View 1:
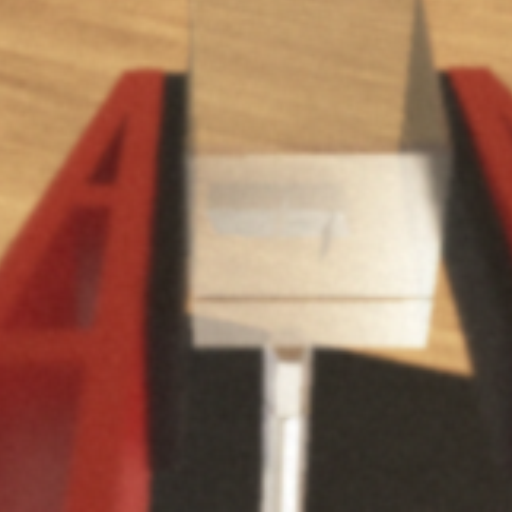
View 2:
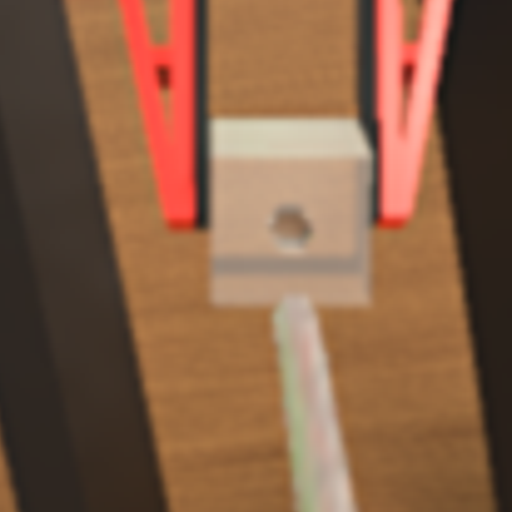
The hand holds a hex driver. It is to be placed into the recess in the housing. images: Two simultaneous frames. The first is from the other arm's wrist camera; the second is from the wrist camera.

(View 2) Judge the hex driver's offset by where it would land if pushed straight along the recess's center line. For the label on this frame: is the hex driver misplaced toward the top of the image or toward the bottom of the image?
Bottom
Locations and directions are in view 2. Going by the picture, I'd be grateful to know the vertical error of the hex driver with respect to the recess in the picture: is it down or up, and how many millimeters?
Down, 3.6 mm
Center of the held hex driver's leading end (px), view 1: (288, 343)
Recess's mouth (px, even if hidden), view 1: (302, 247)
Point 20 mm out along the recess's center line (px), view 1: (296, 375)
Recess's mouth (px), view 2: (291, 231)
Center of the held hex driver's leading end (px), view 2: (294, 313)
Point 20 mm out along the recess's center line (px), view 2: (299, 276)
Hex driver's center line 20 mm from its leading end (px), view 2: (304, 372)
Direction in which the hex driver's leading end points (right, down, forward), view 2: [-0.01, -0.22, 0.98]
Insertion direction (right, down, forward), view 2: [-0.01, -0.22, 0.98]
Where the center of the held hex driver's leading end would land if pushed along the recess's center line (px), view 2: (286, 263)
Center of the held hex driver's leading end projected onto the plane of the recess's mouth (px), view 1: (294, 209)
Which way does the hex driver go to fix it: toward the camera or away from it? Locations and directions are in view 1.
Toward the camera, 3.5 mm.
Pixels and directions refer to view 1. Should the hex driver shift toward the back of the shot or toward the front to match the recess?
Toward the front
